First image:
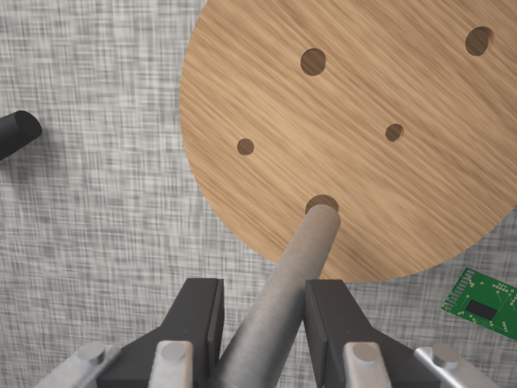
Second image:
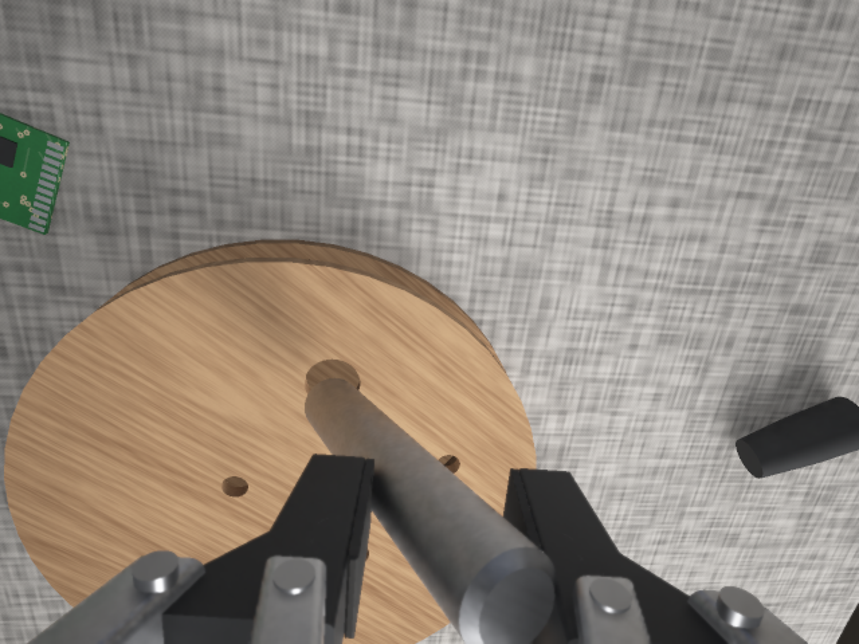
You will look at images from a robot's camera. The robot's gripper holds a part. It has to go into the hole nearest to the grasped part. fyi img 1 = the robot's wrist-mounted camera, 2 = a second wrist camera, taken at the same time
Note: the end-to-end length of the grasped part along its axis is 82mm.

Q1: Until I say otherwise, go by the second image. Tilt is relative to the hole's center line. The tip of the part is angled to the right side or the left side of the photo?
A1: It is angled to the left side.
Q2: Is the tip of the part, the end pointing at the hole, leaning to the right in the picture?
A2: No
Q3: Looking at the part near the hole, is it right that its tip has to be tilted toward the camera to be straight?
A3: Yes
